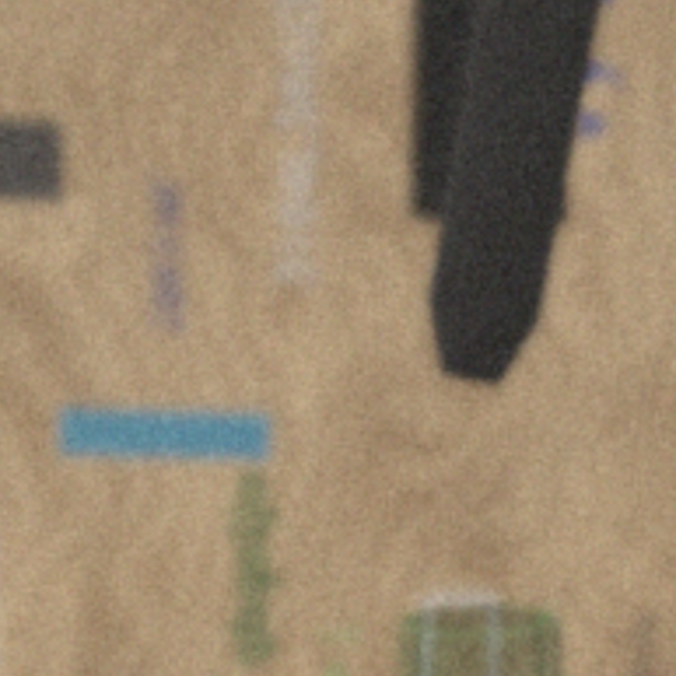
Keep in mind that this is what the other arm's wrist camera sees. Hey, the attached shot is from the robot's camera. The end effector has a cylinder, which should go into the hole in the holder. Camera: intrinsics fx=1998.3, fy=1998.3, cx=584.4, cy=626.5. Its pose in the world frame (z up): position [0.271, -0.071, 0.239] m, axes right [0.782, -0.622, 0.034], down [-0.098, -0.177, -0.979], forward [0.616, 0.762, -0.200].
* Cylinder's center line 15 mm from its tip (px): (510, 167)
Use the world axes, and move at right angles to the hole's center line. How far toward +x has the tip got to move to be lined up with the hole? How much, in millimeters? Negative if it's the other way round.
-4
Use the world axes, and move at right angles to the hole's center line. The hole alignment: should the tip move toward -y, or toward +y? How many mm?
6 mm -y
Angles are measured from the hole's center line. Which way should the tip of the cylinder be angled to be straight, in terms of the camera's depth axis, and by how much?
Toward the camera, 3°
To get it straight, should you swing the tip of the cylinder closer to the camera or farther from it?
closer
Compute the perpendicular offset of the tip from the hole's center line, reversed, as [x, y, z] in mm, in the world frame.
[-4.3, -6.2, 0.0]
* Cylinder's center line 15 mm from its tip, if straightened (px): (464, 163)
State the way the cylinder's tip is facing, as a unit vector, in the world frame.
[-0.10, 0.13, -0.99]
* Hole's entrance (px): (478, 618)
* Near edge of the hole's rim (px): (478, 630)
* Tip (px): (470, 377)
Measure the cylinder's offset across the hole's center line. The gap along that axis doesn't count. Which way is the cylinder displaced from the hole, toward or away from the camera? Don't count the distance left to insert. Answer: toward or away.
away
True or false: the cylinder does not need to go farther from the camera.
True
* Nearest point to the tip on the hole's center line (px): (471, 386)
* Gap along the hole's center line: 16 mm
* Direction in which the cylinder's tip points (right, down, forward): [-0.20, 0.95, 0.23]
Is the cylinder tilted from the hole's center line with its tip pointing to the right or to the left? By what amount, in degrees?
12° left
